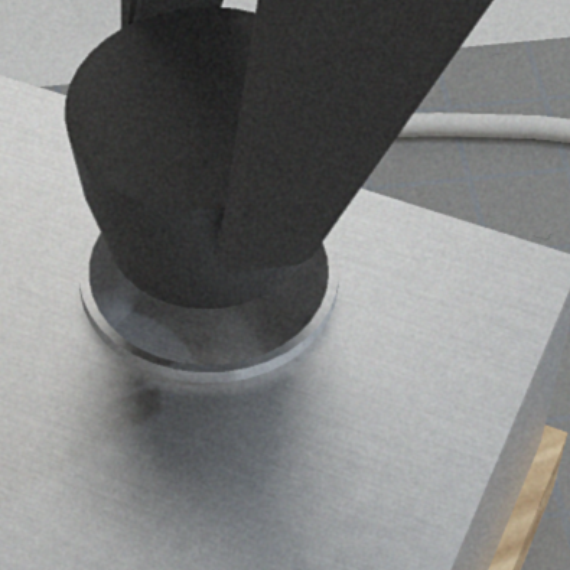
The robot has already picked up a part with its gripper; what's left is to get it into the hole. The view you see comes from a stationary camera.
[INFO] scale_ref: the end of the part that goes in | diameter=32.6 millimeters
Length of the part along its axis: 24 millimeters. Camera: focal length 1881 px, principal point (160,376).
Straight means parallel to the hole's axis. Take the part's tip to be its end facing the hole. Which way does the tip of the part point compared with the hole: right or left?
Right
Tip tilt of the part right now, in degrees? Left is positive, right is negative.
-2.1°
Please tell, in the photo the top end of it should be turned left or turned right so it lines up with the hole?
right
